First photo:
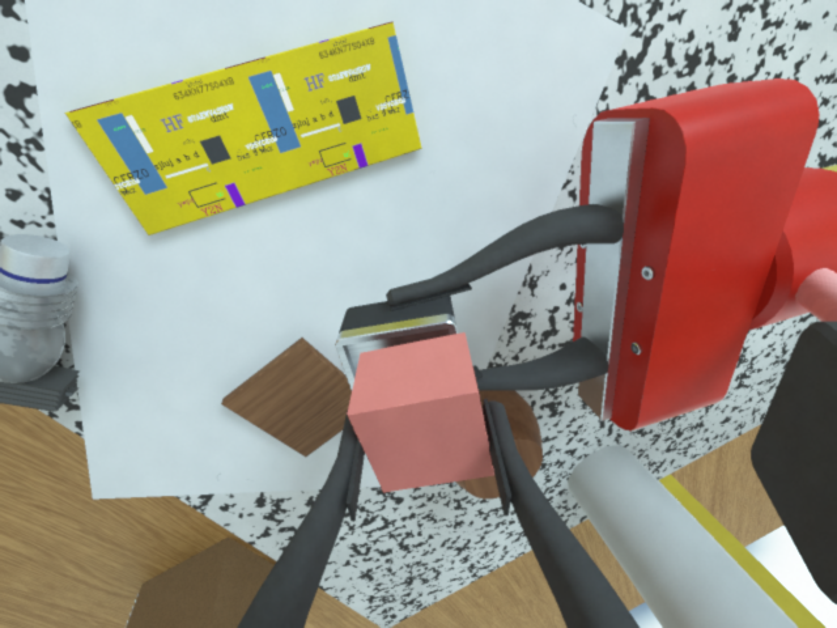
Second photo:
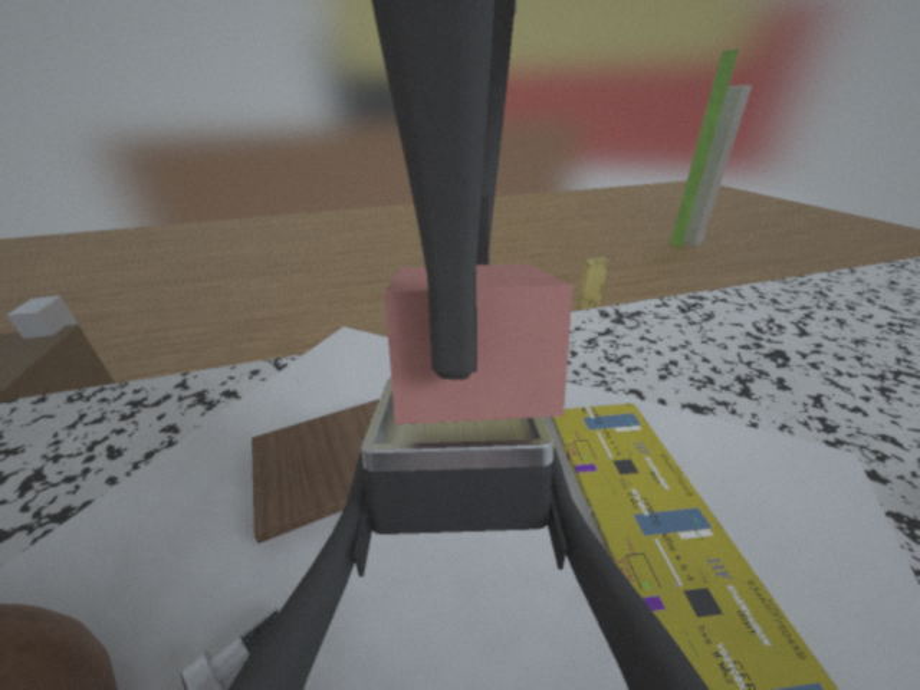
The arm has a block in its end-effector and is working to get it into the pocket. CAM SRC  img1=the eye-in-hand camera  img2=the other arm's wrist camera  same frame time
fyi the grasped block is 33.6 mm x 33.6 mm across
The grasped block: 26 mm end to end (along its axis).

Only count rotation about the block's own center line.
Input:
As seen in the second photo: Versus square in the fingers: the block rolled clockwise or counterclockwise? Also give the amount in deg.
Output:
counterclockwise, 10.9 degrees

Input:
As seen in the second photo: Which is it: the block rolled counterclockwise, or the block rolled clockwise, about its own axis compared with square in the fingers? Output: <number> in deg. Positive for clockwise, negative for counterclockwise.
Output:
-10.9
